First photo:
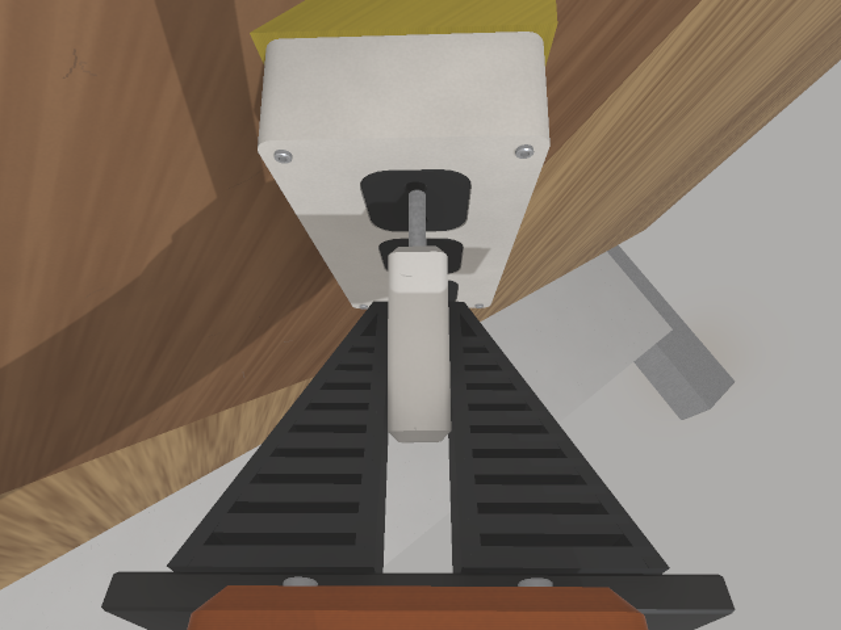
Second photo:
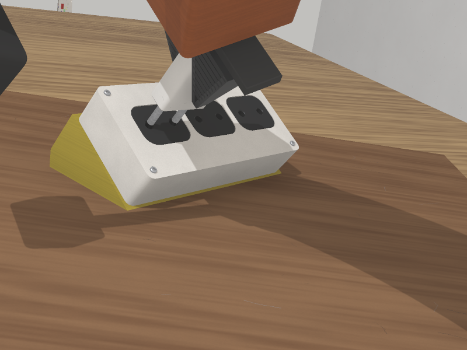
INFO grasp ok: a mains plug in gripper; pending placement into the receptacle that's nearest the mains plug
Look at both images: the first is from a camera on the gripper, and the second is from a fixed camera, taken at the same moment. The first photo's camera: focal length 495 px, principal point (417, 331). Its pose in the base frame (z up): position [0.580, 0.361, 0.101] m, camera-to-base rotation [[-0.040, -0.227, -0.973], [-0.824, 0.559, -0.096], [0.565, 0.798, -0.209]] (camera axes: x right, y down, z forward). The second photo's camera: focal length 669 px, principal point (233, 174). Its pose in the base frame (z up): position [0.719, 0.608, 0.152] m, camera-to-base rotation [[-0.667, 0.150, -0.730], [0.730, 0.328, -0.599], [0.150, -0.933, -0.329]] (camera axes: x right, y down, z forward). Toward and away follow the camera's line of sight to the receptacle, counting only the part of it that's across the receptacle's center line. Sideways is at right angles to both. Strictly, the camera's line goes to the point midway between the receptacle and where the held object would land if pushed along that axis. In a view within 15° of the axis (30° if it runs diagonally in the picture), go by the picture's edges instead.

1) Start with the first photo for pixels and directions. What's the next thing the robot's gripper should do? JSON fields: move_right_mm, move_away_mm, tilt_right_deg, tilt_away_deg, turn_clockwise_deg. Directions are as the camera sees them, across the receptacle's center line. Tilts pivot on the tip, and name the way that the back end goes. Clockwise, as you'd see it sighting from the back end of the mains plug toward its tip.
{"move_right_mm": 0.0, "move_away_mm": 0.2, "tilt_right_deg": -1, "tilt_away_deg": 0, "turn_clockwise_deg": -2}
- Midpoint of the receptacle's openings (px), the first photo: (417, 205)
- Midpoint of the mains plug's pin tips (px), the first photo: (417, 209)
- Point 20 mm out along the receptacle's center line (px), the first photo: (416, 272)
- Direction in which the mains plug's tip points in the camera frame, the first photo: [-0.01, -0.97, 0.22]
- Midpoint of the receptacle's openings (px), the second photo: (161, 123)
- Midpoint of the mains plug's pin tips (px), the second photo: (162, 122)
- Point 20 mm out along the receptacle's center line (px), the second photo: (177, 101)
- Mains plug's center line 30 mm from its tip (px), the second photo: (187, 88)
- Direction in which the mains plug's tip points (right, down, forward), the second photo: [-0.53, 0.59, 0.61]
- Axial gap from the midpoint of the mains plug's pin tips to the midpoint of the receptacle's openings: 2 mm
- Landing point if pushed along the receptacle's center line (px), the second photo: (161, 123)
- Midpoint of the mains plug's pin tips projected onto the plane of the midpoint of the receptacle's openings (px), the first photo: (417, 204)
